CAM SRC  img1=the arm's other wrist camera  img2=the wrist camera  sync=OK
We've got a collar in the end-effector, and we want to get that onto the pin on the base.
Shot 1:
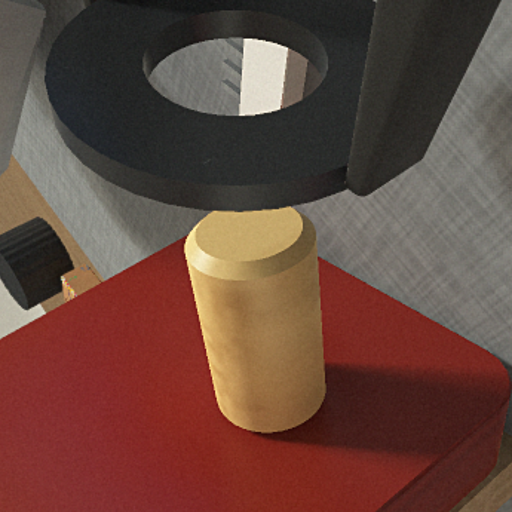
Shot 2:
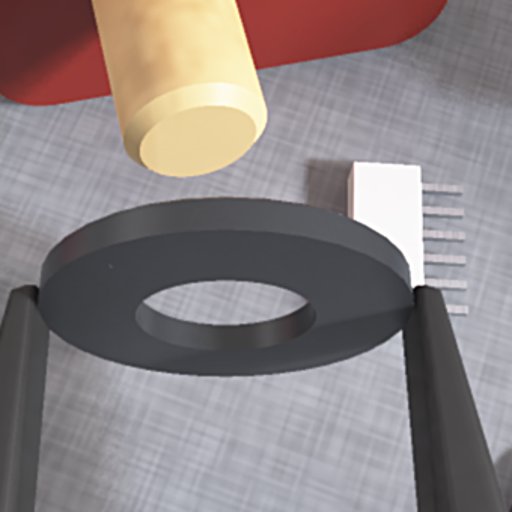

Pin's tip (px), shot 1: (248, 228)
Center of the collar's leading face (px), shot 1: (235, 87)
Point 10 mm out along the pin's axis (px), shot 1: (240, 172)
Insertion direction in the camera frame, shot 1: [0.13, 0.72, 0.68]
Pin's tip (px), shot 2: (198, 143)
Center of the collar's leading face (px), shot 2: (225, 291)
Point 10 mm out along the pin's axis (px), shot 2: (213, 203)
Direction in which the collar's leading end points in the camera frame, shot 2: [0.00, -0.94, 0.33]
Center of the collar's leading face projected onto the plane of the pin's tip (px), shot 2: (189, 145)
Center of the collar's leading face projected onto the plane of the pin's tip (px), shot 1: (254, 231)
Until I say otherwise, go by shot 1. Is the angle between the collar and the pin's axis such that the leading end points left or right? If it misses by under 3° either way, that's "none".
Left
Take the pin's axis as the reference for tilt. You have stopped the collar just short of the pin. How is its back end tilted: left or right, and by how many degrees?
Right, 7°
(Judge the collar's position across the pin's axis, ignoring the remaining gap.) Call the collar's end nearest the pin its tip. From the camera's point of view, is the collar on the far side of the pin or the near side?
The near side
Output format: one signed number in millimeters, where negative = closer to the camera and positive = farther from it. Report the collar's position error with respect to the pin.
-1.0
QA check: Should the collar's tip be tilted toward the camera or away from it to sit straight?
The tip should be tilted 11° toward the camera.
